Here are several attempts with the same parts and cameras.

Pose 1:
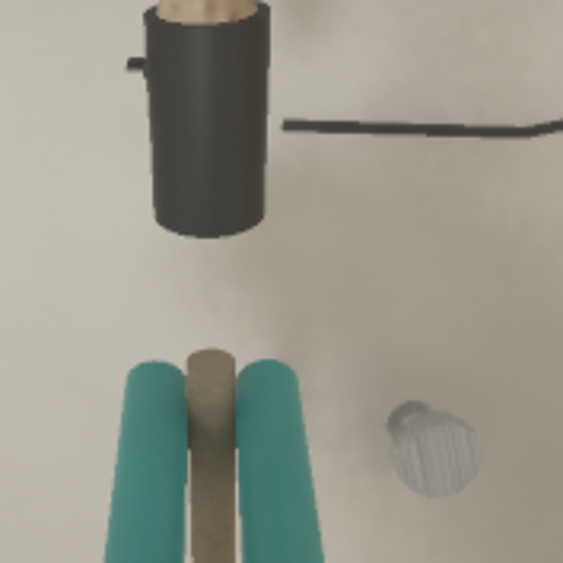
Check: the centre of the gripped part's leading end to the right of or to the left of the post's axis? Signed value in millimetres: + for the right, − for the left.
0.0
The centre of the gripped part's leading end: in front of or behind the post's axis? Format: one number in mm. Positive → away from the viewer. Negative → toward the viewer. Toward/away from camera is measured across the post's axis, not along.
0.0
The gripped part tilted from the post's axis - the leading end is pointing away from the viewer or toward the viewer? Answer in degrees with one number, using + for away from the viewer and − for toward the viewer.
0
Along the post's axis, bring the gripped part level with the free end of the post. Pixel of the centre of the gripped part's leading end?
(210, 362)

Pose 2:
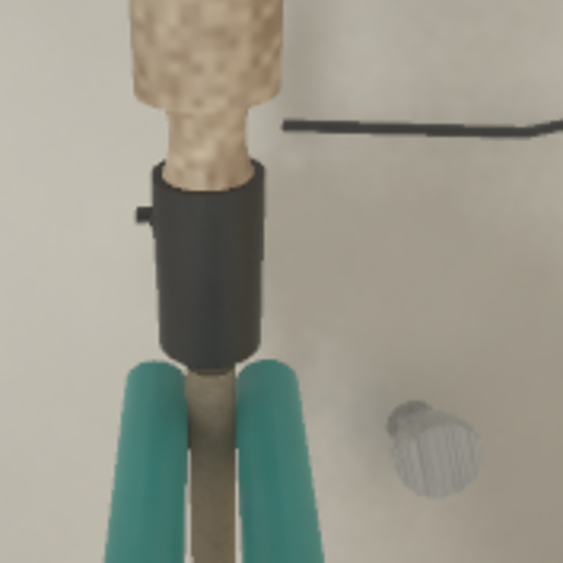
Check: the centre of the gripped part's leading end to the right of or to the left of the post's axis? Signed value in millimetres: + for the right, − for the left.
-0.1
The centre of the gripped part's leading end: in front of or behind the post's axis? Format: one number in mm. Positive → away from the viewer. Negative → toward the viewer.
0.1
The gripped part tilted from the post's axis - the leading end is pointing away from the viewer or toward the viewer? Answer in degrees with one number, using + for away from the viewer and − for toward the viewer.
0
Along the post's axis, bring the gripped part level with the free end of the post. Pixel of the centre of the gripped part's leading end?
(210, 362)

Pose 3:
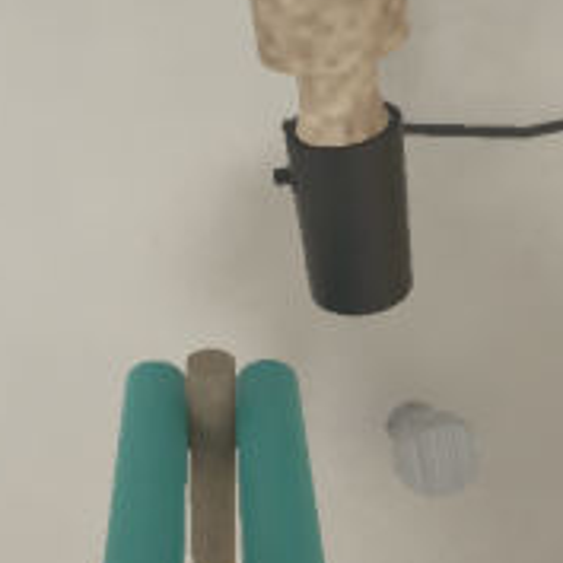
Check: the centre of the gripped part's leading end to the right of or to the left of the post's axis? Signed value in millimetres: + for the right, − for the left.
24.9
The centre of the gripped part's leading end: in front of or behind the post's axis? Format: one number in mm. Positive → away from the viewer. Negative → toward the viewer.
10.4
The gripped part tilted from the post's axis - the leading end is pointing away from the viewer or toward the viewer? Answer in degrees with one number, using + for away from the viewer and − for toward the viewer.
6
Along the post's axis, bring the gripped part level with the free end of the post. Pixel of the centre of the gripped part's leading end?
(356, 335)
